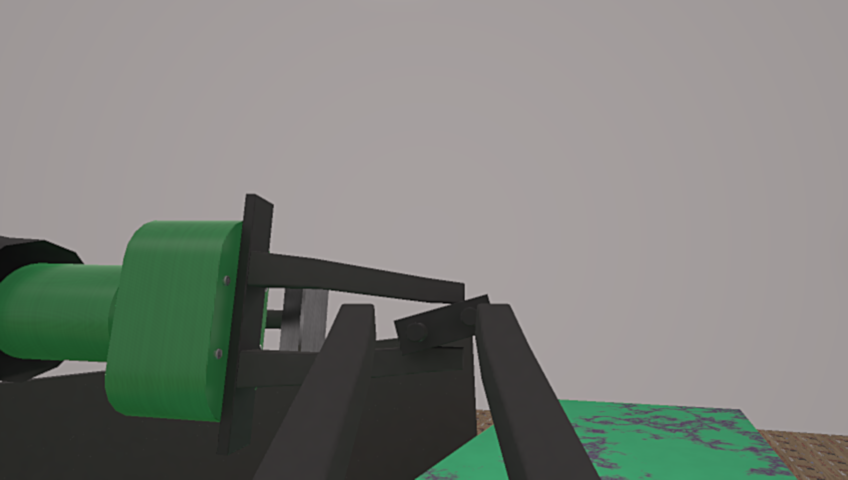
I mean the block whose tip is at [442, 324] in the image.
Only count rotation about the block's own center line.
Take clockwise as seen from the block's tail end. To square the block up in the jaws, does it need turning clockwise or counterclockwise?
Counterclockwise
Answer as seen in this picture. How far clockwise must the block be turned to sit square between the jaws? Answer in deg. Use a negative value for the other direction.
17
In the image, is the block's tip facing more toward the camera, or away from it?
Toward
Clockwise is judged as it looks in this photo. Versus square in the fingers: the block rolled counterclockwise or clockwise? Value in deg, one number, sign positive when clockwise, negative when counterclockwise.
-17
